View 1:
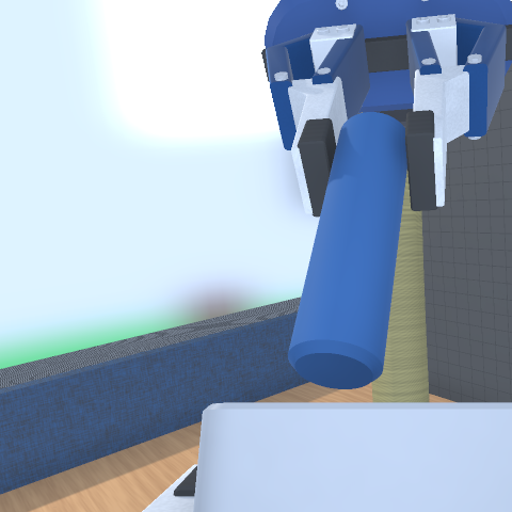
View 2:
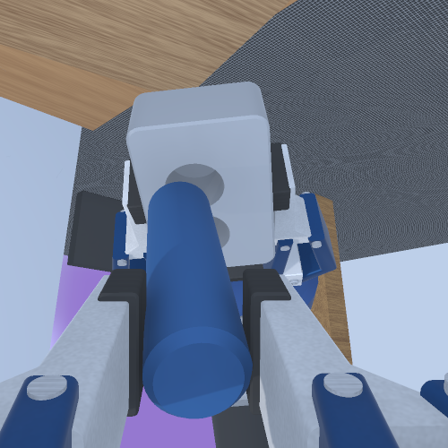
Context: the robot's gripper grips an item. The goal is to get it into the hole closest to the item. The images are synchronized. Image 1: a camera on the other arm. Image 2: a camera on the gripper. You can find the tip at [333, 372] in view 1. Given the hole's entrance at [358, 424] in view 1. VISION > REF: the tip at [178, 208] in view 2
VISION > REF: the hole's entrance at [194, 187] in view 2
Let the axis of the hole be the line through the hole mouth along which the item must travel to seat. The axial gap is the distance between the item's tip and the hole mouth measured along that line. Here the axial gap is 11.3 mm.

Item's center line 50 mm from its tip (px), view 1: [363, 206]
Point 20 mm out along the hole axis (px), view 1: [358, 332]
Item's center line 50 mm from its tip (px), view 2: [188, 292]
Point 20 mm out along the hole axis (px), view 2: [194, 226]
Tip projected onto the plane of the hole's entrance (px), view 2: [179, 187]
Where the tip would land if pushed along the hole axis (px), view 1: [332, 424]
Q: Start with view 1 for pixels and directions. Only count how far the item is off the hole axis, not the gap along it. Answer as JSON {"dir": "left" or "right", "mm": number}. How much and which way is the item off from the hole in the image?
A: {"dir": "left", "mm": 5}
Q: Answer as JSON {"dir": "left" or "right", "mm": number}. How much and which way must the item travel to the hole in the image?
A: {"dir": "right", "mm": 5}
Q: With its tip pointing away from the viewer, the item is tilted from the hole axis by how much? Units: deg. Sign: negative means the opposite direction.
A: -17
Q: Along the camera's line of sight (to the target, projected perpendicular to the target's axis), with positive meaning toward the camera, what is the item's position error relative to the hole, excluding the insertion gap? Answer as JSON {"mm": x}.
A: {"mm": -1}
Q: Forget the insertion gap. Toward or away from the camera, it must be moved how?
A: Toward the camera
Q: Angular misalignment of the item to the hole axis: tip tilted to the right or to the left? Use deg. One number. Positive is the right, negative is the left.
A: -8
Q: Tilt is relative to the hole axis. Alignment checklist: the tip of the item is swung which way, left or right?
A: left
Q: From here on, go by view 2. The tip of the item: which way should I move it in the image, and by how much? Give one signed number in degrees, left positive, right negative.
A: -4°
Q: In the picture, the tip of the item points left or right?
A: left
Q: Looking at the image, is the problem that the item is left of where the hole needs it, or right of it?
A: It's left of it.
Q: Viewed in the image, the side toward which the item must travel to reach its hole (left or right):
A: Right
